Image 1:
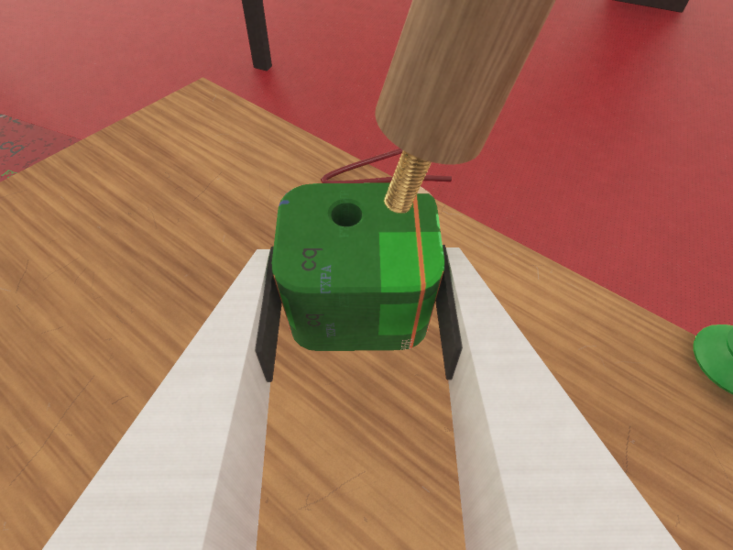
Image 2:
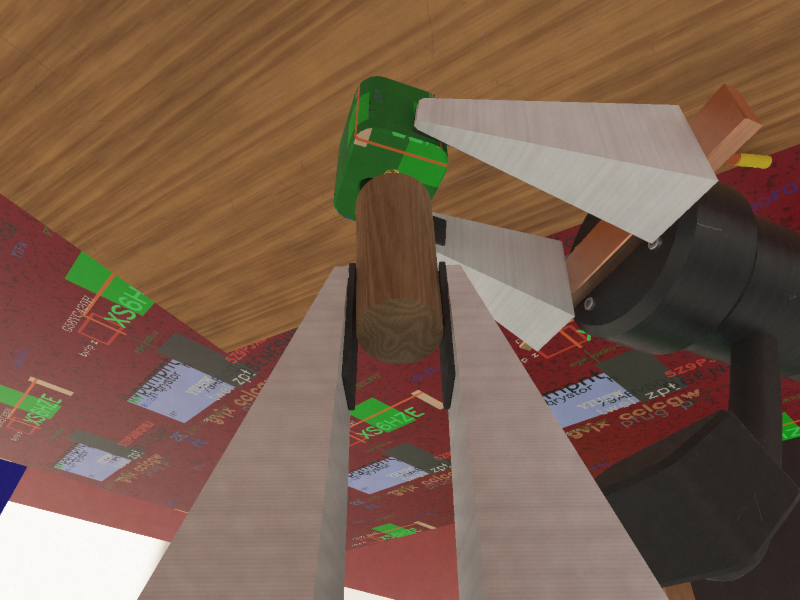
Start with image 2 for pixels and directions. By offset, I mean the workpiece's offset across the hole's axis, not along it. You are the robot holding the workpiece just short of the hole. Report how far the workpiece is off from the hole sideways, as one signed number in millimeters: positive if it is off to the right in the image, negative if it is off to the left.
+6.7 mm
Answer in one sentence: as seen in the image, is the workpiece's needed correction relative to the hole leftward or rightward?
Its needed correction is leftward.
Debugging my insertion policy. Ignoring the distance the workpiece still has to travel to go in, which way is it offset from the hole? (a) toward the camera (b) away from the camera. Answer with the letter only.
a
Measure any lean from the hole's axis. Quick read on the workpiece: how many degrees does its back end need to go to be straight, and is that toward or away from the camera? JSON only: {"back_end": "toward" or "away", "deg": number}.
{"back_end": "away", "deg": 14}
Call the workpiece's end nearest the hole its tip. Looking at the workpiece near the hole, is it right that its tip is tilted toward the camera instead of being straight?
No
